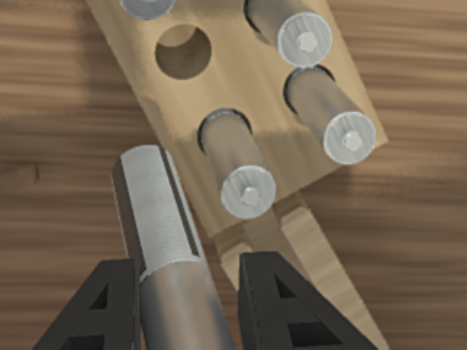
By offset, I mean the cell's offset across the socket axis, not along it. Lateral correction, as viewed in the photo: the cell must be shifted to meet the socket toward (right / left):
Right
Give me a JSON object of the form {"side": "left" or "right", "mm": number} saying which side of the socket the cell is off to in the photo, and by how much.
{"side": "left", "mm": 13}
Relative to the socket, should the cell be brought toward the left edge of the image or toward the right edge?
It should be brought toward the right edge.
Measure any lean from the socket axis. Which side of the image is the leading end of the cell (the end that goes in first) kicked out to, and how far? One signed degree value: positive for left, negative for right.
4°
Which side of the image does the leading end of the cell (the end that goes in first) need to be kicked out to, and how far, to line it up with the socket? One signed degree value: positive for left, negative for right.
-4°
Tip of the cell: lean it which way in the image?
Right
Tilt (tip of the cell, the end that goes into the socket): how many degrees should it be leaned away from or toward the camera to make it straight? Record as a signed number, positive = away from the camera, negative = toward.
16°
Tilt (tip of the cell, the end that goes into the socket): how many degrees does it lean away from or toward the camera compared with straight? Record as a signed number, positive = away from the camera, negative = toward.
-16°
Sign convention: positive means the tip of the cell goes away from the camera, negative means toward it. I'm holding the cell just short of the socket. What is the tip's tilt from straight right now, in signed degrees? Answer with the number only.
-16
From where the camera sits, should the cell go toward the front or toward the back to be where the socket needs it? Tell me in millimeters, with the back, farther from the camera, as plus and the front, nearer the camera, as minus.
-6 mm
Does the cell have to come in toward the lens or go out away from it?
in
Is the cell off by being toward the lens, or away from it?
Away from the lens, 6 mm.
